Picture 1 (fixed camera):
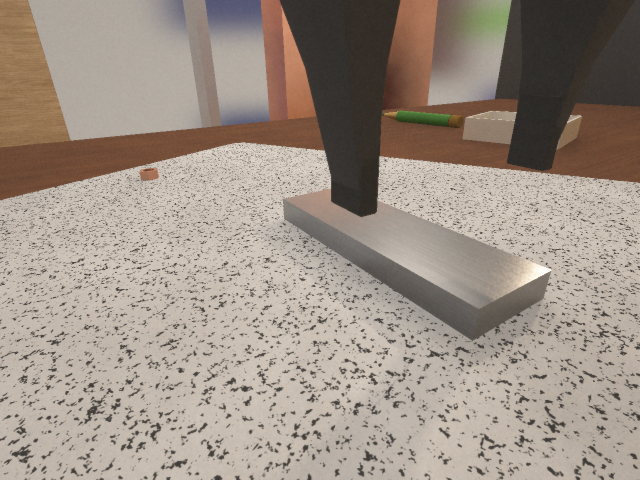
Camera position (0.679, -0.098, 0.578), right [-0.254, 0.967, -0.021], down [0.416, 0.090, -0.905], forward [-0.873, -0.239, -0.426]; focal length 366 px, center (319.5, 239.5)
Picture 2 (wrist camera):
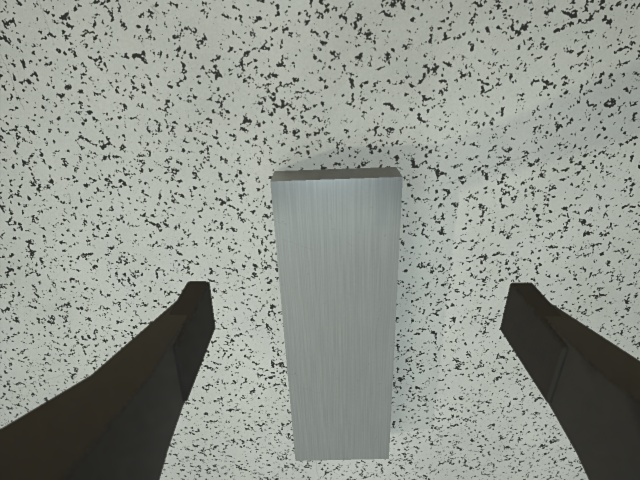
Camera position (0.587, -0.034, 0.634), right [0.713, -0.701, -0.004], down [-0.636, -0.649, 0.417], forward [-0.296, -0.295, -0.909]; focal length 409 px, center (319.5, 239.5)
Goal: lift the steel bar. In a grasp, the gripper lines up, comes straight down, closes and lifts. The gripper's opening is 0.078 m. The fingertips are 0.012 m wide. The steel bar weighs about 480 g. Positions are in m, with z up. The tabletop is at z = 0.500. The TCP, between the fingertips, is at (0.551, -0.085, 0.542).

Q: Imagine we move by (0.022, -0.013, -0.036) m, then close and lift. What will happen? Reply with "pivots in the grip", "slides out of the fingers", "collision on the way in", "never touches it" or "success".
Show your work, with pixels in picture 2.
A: Open fingertips: (310, 231) and (538, 232)
Their height above the table: 0.006 m
Way in: a finger hits the steel bar at (294, 258).
Answer: collision on the way in
